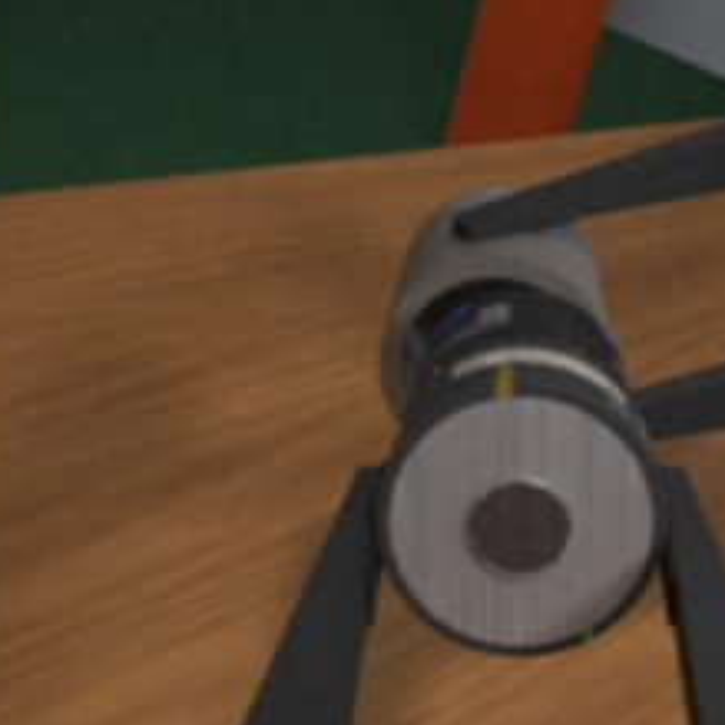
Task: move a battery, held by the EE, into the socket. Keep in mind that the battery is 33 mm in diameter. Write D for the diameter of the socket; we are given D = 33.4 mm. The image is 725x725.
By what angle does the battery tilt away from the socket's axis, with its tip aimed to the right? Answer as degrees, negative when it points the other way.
0
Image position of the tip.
(521, 390)
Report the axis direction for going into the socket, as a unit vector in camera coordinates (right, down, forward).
[-0.01, -0.38, 0.92]
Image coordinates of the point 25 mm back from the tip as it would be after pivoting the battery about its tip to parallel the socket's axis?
(521, 460)
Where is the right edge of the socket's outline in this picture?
(590, 371)
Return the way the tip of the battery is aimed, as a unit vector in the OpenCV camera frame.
[-0.01, -0.23, 0.97]
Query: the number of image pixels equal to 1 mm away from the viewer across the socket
5.3
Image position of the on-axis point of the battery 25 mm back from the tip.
(521, 434)
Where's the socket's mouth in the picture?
(495, 368)
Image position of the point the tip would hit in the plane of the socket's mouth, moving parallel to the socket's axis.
(521, 347)
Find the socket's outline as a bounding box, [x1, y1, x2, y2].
[399, 277, 590, 453]
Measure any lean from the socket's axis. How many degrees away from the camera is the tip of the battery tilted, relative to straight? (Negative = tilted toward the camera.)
9°
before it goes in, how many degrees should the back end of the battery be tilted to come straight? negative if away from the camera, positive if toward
-9°
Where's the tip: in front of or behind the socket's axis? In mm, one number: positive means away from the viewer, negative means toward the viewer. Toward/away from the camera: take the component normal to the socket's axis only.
-4.0
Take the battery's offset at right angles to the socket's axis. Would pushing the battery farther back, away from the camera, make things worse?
No
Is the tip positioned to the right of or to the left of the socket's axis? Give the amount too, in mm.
4.5 mm right
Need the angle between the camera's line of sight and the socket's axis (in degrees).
22
